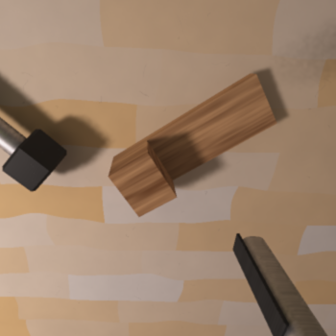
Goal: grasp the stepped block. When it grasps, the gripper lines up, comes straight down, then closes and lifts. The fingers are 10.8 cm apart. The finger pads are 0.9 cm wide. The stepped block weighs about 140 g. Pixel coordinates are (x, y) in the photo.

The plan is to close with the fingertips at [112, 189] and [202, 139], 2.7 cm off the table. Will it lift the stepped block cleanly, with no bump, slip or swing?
Yes
